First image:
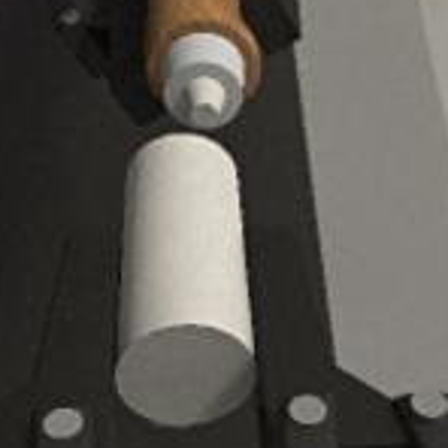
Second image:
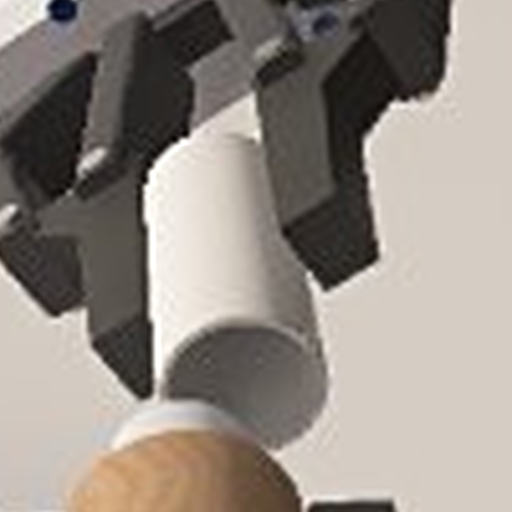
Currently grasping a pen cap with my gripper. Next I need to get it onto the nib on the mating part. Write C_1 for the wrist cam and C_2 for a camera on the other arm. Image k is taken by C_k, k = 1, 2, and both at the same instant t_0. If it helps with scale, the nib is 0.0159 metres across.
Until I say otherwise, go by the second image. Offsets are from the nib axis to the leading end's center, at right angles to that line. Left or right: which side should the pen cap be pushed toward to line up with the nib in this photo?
left

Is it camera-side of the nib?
No.
